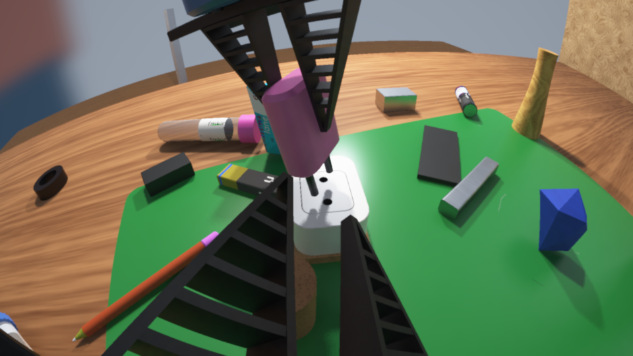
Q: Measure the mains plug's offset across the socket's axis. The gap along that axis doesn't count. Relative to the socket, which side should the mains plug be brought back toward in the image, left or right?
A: Right
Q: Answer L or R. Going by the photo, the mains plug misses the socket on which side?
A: L
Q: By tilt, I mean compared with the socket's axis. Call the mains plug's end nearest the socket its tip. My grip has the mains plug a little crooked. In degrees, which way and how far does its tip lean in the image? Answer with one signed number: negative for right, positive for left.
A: -11°
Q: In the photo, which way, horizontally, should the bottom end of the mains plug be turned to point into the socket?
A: Left
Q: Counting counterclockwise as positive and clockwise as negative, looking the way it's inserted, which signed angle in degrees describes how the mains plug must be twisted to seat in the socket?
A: 32°
